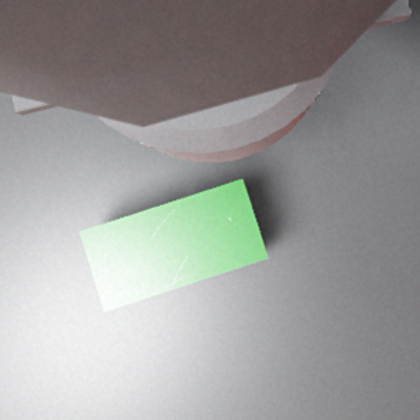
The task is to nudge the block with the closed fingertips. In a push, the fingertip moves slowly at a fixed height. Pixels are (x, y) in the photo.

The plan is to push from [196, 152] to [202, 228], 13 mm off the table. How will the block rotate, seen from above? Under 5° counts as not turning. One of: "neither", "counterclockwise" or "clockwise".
clockwise
